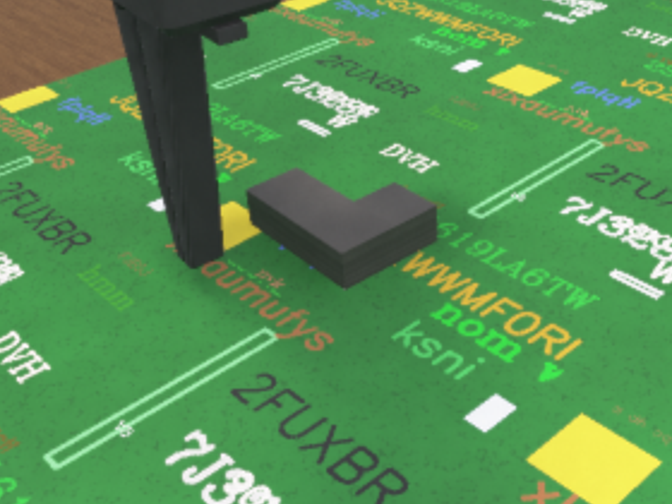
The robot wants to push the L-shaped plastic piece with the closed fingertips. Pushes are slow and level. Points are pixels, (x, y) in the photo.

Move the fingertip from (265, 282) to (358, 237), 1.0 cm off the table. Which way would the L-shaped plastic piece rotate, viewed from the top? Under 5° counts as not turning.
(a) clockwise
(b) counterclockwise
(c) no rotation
b

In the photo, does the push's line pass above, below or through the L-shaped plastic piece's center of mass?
Below it

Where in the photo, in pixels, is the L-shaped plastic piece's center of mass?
(338, 224)

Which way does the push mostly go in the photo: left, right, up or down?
right
